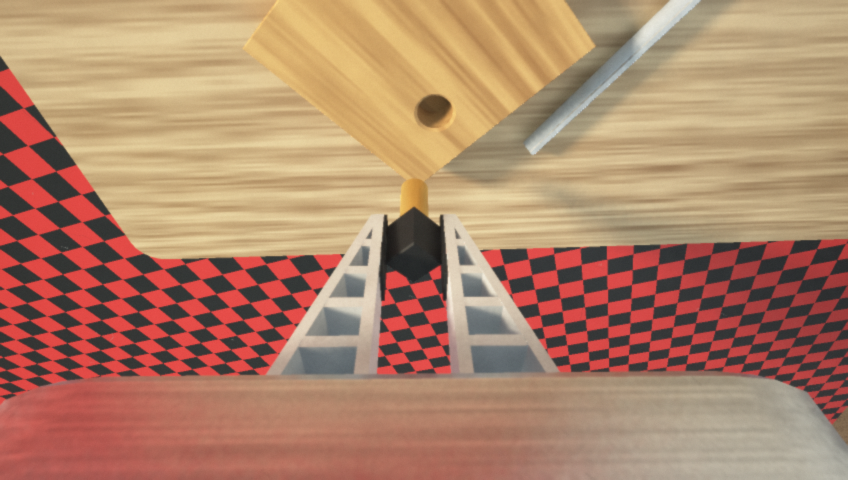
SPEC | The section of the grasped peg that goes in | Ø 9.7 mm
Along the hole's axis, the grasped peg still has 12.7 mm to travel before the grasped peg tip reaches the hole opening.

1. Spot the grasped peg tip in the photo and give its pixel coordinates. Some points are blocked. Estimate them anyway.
(414, 187)

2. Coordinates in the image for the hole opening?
(435, 113)

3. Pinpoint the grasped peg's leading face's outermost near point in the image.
(414, 179)

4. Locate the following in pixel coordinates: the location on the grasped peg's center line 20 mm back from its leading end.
(414, 224)

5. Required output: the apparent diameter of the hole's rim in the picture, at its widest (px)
36

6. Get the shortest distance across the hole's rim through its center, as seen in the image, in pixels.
33

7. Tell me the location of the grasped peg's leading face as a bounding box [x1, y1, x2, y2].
[404, 179, 424, 194]

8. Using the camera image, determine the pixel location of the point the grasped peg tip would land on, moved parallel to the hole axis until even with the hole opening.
(414, 166)

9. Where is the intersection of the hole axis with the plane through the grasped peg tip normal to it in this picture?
(436, 132)

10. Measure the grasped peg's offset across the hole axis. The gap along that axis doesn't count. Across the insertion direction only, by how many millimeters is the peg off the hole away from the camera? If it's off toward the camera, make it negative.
+21.9 mm

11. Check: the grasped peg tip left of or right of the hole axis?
left

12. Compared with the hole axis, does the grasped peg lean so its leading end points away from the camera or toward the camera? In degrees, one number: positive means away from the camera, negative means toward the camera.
0

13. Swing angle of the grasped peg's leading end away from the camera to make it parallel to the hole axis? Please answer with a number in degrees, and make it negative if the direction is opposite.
0
